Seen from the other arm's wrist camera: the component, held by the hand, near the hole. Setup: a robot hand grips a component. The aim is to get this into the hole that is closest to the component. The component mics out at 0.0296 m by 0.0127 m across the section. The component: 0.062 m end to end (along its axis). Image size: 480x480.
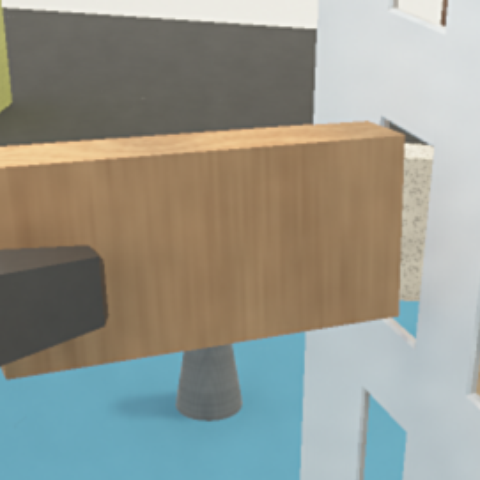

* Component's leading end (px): (383, 219)
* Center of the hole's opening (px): (398, 233)
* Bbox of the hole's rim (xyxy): [369, 119, 432, 345]
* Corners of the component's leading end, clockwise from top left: (367, 120), (405, 135), (398, 316), (364, 292)
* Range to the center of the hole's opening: 17.6 cm
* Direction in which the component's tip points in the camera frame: [0.89, -0.17, 0.42]
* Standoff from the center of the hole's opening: 3.0 mm
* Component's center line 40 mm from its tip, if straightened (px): (143, 247)
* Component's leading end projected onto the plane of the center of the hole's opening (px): (399, 217)
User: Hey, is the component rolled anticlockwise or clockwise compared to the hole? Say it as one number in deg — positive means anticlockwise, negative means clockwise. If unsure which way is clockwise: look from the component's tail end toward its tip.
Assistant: +5
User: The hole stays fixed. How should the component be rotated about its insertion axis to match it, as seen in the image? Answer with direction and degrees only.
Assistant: clockwise 5 degrees
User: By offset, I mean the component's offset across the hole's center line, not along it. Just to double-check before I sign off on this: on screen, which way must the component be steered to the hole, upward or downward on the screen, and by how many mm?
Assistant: Downward, 2.6 mm
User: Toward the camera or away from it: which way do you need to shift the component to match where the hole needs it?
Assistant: Away
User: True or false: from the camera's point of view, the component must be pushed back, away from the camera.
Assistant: True
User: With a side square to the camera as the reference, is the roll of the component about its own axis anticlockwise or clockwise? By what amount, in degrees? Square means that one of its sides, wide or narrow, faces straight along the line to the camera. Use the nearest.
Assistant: Clockwise, 17 degrees
